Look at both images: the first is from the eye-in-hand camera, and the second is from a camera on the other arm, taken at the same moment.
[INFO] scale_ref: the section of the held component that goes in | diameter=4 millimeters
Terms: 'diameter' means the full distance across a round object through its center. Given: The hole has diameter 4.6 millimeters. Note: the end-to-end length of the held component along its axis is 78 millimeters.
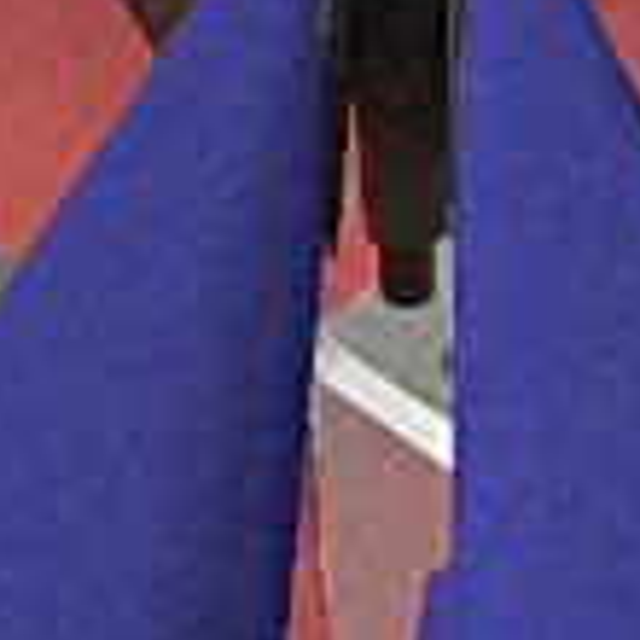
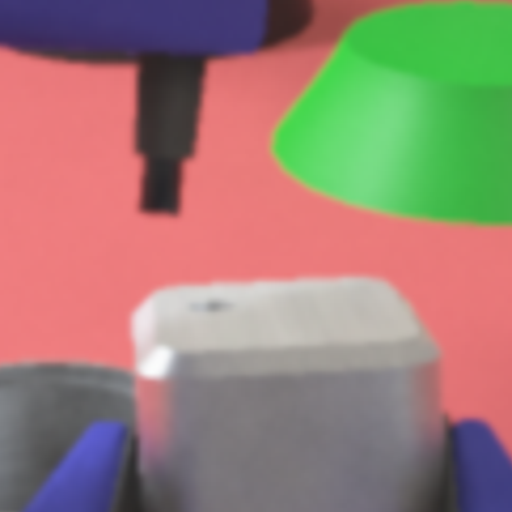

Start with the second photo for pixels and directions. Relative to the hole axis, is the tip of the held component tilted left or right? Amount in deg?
8° left
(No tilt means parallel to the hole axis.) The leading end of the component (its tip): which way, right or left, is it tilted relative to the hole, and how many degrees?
Left, 8°
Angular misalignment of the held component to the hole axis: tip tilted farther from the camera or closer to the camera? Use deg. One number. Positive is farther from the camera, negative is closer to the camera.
-7
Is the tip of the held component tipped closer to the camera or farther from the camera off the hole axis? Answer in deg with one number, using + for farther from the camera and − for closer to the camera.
-7
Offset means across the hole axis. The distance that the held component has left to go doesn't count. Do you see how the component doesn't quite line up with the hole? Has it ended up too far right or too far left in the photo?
It's ended up too far left.
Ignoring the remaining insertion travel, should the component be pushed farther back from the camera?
No.
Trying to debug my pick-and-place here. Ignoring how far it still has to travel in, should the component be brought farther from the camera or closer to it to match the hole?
Closer
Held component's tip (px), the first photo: [407, 294]
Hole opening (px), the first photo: [471, 363]
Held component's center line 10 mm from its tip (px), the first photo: [404, 167]
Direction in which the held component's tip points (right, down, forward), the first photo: [0.00, 0.91, 0.41]
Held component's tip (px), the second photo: [158, 215]
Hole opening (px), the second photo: [211, 306]
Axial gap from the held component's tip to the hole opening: 8.5 mm
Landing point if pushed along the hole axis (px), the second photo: [163, 305]
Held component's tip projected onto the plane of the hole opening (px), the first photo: [411, 384]
